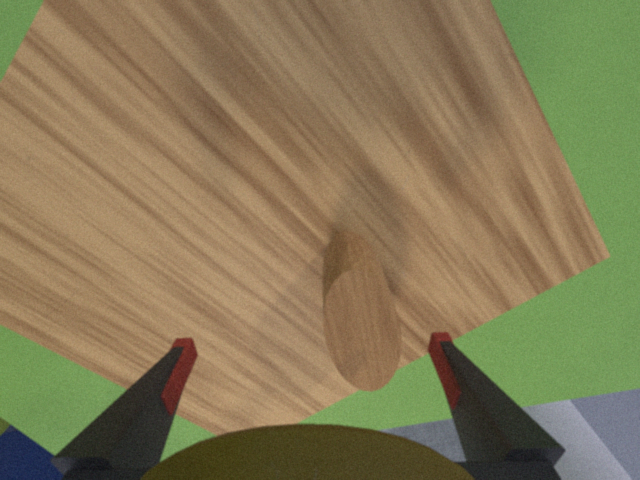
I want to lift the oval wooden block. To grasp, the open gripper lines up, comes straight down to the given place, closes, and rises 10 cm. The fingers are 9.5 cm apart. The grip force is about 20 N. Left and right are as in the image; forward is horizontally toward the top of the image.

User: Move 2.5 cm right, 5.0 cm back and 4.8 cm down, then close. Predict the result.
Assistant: It's held firmly, and lifts cleanly.

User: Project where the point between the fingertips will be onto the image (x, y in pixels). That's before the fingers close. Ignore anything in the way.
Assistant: (353, 338)

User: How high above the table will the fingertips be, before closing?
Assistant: 1.0 cm
